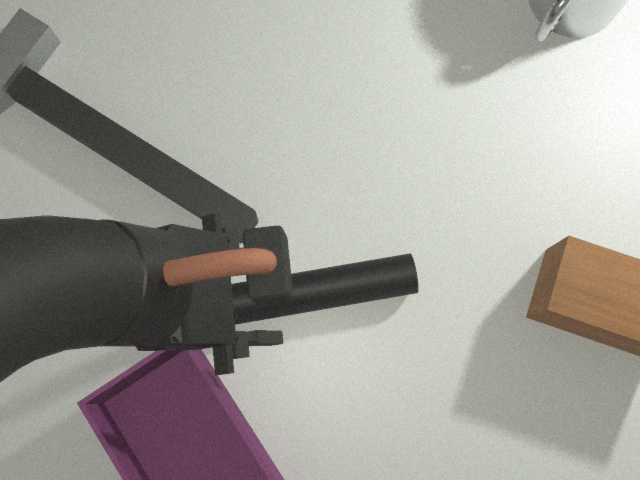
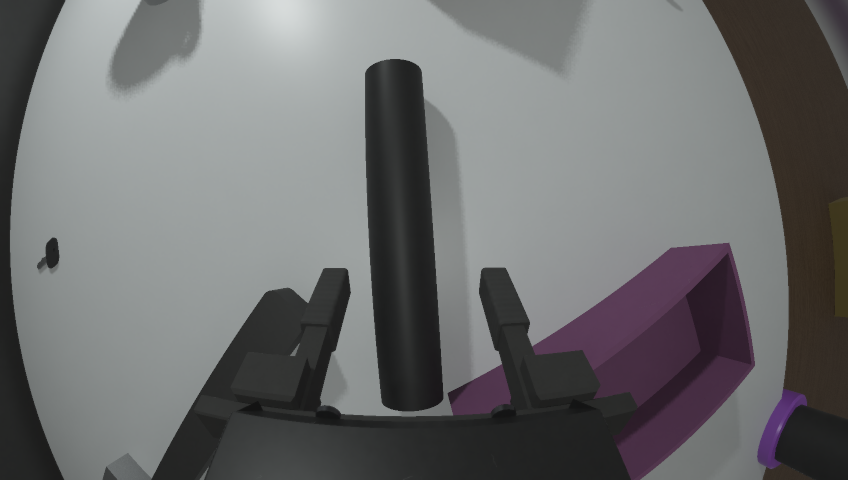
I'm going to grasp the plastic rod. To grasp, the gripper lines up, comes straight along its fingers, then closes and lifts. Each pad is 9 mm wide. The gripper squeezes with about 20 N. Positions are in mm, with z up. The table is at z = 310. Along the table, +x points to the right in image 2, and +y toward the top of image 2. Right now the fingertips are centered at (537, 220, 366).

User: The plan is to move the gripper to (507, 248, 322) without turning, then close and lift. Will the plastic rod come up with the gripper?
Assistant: No

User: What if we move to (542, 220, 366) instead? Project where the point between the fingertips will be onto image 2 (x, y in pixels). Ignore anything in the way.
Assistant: (429, 281)

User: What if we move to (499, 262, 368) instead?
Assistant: (318, 170)

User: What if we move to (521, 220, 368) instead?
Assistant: (372, 281)

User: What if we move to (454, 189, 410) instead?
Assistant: (154, 374)

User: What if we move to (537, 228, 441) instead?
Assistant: (414, 251)

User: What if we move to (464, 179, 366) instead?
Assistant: (243, 371)

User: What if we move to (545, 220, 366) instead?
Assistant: (436, 281)
